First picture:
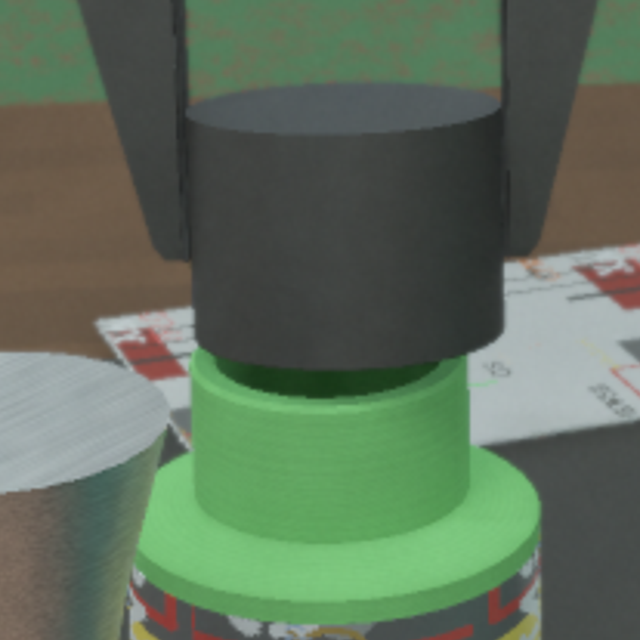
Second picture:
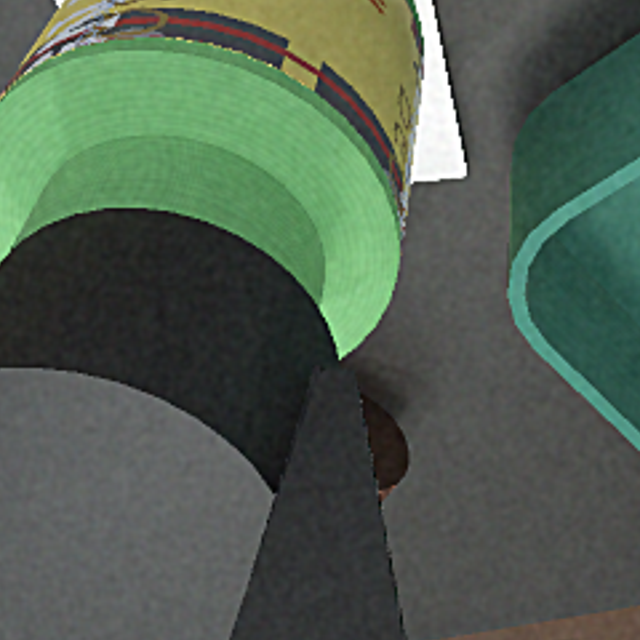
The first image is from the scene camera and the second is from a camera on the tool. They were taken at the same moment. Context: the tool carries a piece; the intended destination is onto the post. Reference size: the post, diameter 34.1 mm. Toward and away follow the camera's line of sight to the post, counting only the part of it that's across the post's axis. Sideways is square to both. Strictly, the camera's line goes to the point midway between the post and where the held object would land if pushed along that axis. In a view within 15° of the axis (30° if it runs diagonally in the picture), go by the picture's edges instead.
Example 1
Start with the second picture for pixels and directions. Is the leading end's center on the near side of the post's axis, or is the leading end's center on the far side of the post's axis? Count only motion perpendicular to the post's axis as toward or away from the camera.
Near side

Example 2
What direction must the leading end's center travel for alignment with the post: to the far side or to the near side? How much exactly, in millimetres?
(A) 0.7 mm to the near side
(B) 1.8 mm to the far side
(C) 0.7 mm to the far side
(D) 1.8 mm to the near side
B

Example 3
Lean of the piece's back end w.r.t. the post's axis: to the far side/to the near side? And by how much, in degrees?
Near side, 6°

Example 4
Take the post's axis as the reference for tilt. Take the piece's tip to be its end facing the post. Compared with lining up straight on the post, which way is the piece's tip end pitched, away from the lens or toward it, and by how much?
Away from the lens, 6°

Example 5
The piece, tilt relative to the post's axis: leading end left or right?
Right

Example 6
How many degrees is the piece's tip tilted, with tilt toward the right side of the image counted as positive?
4°
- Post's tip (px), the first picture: [328, 354]
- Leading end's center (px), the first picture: [349, 332]
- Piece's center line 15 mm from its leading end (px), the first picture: [346, 211]
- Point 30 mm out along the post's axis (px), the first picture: [322, 118]
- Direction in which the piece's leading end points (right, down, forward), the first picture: [0.02, 0.98, 0.20]
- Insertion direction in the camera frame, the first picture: [0.01, 0.95, 0.33]
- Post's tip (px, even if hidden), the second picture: [148, 352]
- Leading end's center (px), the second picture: [164, 362]
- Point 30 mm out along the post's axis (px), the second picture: [69, 572]
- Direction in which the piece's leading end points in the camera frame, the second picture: [-0.02, -0.56, 0.83]
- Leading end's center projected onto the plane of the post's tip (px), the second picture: [170, 346]
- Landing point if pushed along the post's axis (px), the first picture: [349, 352]
